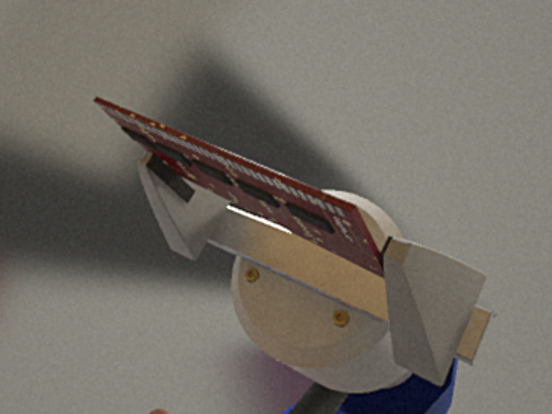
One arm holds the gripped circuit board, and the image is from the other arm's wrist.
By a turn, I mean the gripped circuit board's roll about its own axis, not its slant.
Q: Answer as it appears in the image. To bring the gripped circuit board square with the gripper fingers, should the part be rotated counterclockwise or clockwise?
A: counterclockwise
